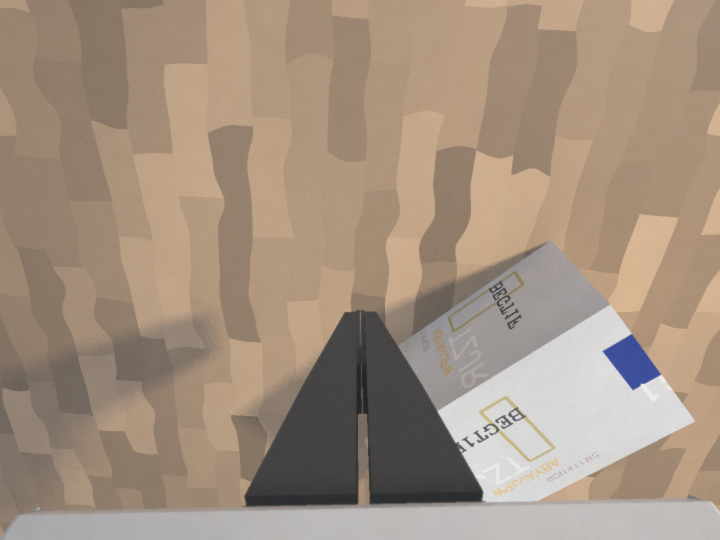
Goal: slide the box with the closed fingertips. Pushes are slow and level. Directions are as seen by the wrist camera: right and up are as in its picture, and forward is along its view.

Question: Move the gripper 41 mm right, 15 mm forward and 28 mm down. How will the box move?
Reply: It slides, and turns counterclockwise by about 15° (seen from above).
